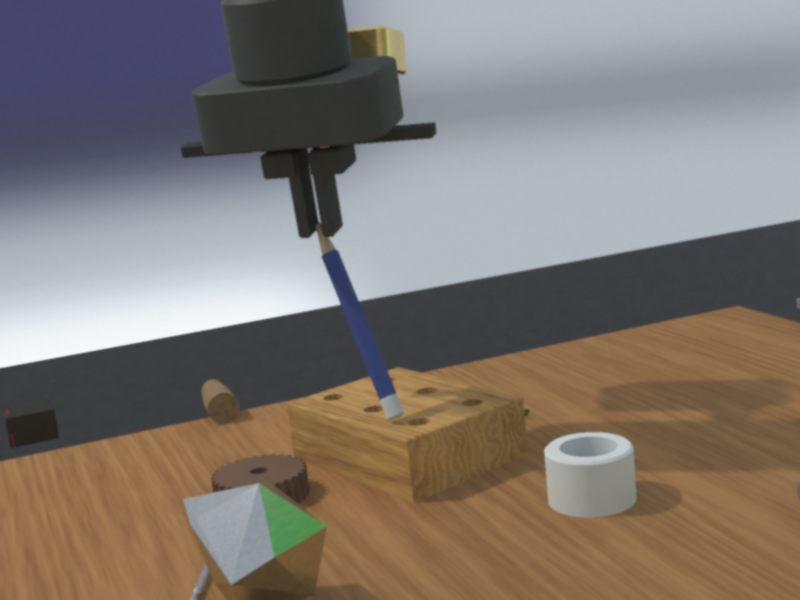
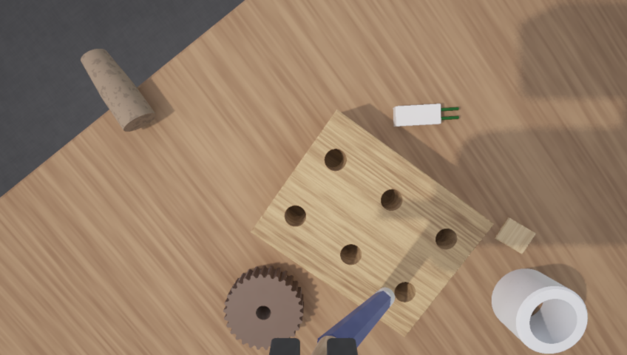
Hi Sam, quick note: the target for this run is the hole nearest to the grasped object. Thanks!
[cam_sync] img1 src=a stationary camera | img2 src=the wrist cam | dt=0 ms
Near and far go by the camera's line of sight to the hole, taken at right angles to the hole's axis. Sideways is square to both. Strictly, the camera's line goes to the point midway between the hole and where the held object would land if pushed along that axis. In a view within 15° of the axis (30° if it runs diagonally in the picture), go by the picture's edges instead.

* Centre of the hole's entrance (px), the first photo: (418, 421)
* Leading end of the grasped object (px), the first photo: (396, 417)
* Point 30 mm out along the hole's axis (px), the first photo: (412, 362)
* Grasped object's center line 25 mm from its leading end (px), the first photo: (377, 370)
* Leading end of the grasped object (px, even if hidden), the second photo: (386, 296)
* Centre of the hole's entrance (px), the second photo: (405, 292)
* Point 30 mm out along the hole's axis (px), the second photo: (424, 324)
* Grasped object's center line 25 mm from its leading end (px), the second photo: (376, 305)
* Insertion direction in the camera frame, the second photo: [0.00, -0.11, 0.99]
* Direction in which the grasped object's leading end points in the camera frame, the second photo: [0.38, 0.17, 0.91]
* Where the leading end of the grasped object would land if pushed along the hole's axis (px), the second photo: (384, 293)
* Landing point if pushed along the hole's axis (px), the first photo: (397, 422)
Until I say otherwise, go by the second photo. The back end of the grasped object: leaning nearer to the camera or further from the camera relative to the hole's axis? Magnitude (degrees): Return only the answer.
25 degrees nearer
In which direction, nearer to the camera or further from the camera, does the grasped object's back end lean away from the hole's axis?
Nearer
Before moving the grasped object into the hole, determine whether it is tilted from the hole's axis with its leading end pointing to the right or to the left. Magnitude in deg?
12 degrees right
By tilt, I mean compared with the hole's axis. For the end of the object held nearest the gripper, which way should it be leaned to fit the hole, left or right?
right
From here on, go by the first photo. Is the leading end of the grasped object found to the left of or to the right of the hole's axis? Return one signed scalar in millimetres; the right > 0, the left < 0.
-10.4
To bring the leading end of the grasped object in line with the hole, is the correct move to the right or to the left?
Right
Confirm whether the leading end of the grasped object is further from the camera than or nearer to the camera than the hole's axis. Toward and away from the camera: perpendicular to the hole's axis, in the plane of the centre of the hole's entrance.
Further
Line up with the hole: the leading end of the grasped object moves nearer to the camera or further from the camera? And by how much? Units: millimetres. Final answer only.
2.2 mm nearer
